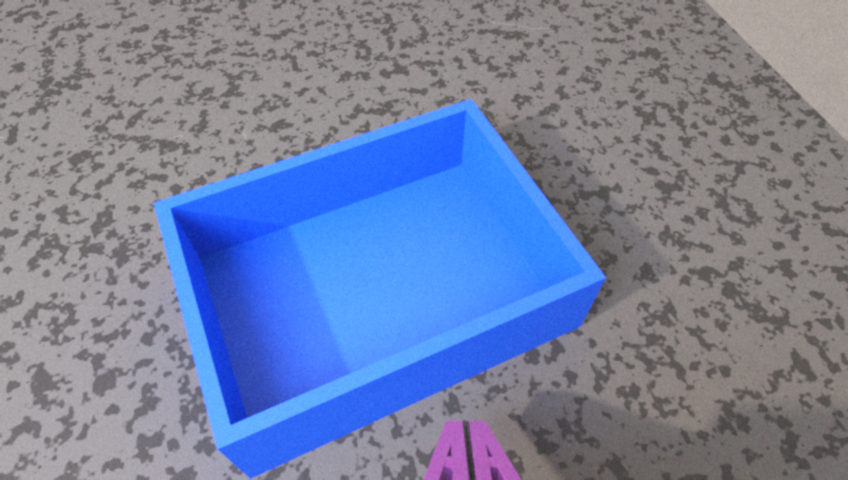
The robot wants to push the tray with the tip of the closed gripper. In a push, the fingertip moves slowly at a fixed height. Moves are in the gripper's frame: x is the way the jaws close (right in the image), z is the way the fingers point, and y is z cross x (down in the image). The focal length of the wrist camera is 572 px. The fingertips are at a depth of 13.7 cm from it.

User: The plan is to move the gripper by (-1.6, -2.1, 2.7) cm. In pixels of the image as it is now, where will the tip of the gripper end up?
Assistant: (402, 307)

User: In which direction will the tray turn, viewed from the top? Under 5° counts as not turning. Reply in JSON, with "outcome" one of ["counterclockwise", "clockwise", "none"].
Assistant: {"outcome": "none"}

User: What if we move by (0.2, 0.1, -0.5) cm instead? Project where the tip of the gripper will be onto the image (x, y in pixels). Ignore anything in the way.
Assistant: (473, 452)

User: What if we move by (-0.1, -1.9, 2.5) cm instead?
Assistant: (457, 317)

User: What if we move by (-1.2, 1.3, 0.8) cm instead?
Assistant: (413, 456)

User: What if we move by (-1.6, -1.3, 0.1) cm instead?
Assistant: (397, 386)
